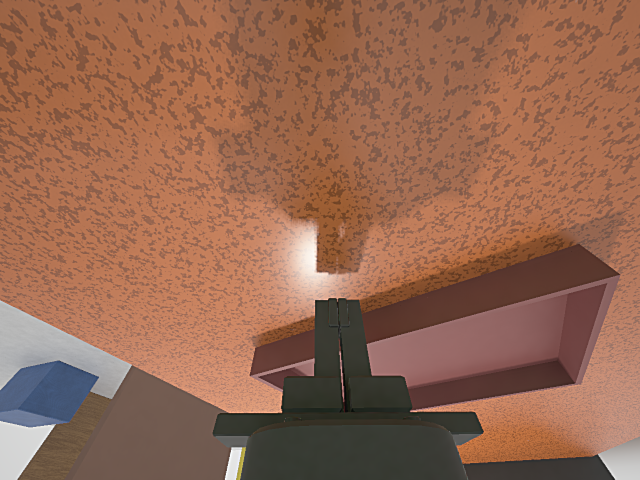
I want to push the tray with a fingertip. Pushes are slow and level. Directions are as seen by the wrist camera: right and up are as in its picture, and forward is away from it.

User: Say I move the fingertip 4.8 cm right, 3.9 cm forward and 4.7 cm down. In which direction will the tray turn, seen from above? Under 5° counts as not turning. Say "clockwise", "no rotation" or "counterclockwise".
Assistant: no rotation
